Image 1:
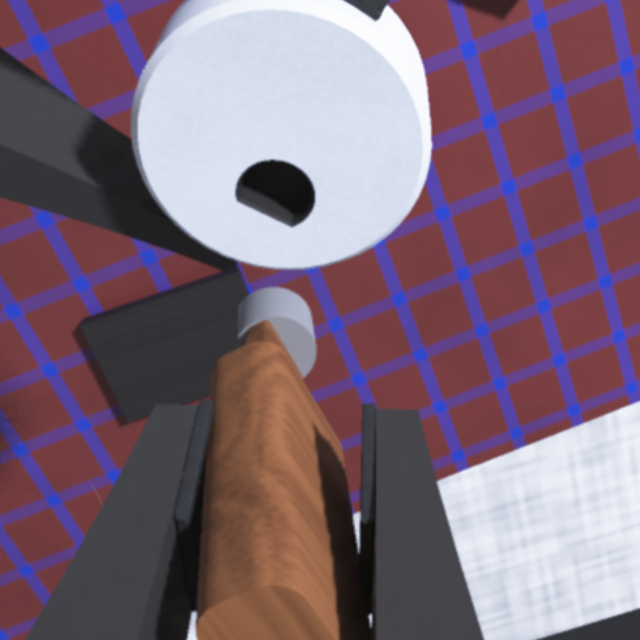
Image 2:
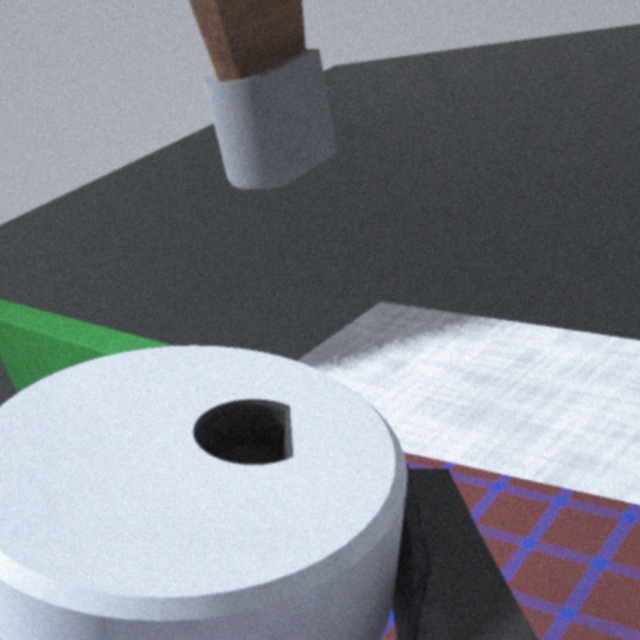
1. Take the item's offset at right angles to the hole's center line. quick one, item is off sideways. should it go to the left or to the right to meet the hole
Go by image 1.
to the left

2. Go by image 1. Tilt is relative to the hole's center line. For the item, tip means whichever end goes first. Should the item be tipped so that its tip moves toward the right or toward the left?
Its tip should move toward the right.

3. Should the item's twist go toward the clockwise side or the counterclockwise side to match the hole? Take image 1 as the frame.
counterclockwise

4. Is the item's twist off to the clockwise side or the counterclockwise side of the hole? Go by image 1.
clockwise

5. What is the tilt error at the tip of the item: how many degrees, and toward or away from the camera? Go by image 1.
12° away from the camera

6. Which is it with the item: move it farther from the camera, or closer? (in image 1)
Move it closer to the camera, 3.7 mm.

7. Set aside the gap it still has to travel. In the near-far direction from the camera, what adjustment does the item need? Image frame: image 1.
Move it nearer the camera.

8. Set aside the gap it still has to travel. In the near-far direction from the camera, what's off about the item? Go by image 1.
It's too far from the camera.
